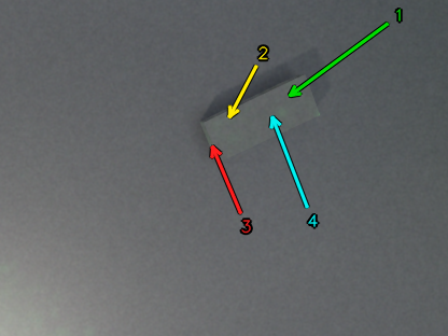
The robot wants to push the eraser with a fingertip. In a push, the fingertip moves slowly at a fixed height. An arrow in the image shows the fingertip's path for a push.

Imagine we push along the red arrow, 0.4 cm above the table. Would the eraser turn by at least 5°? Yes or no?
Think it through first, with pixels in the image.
The push goes from (240, 212) to (212, 147).
In the image, it goes mostly up.
The center of mass is at (258, 118).
The push's line passes left of the center of mass.
Pushing up, left of the center of mass, turns it clockwise.
Answer: Yes
